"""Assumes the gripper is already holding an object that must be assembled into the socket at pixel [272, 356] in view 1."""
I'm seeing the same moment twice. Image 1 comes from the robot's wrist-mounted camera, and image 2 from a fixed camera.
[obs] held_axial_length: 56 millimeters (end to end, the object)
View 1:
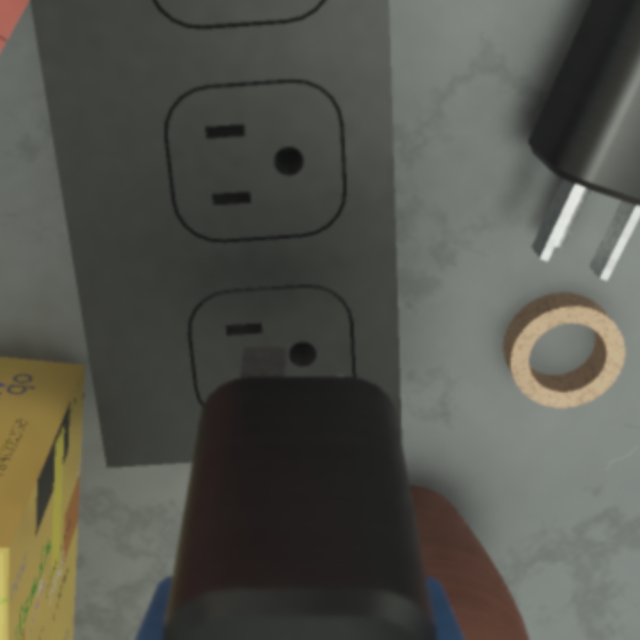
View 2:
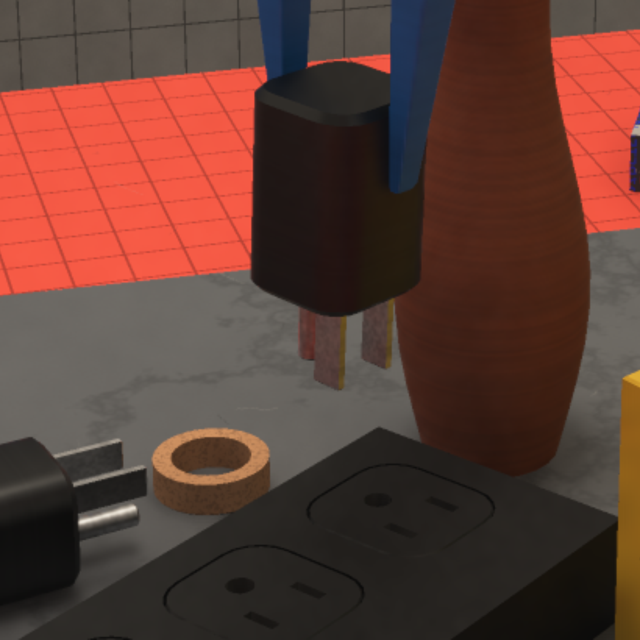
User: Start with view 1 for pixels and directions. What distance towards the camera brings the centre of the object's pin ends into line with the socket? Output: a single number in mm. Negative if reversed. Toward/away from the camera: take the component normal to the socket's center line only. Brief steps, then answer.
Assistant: View 1: tip at [298, 386], socket at [272, 356]
View 2: tip at [332, 366], socket at [401, 509]
Let g be the gap along the axis, d the offset away from view 1's camera, and s the offset to the right in view 1
s ≈ 4.4 mm
In view 1 it looks 4.5 mm out along the axis: 0.48 g + 0.88 d - 0.02 s = 4.5
In view 2 it looks 26.6 mm out along the axis: 0.87 g + 0.37 d + 0.34 s = 26.6
Solving: g = 34.7 mm, d = -13.7 mm
Answer: -13.7

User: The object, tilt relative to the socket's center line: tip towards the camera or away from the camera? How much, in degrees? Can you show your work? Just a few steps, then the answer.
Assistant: If it were straight, the object would be seen about 31° from end-on
It's seen about 33° from end-on
Its rear end leans 33 - 31 = 2° away from the camera, so its tip points towards the camera
Answer: towards, 2°
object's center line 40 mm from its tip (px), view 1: [299, 583]
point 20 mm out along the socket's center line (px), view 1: [272, 411]
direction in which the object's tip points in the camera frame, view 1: [0.01, -0.37, 0.93]
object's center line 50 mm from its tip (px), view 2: [341, 116]
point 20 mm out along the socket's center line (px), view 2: [400, 417]
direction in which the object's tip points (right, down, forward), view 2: [-0.06, 0.94, 0.32]
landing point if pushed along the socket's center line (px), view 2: [335, 529]
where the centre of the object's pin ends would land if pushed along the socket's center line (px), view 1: [294, 291]
